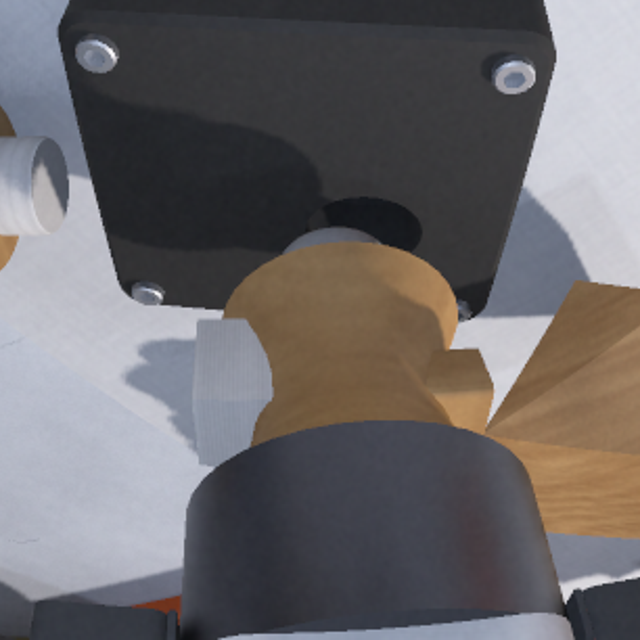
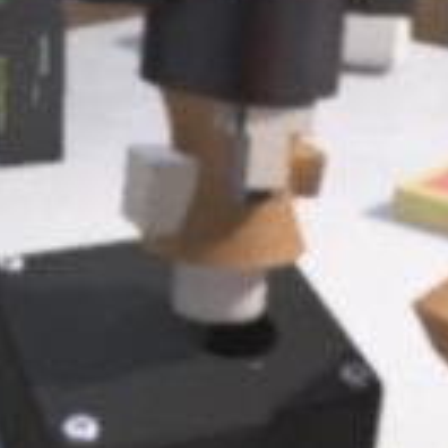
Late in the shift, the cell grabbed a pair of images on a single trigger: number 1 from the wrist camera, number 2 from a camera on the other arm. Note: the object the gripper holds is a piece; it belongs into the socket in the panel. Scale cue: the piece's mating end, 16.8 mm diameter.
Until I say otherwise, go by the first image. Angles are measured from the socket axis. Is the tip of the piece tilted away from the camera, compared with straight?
Yes
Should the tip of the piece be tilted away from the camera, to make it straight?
No
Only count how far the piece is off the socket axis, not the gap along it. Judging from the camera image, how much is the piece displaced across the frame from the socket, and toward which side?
4.1 mm toward the left
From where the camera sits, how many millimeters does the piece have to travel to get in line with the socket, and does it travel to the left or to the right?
4.1 mm, to the right
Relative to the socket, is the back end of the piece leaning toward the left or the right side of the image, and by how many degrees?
Toward the right side, 6 degrees
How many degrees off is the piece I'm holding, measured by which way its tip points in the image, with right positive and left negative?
-6°
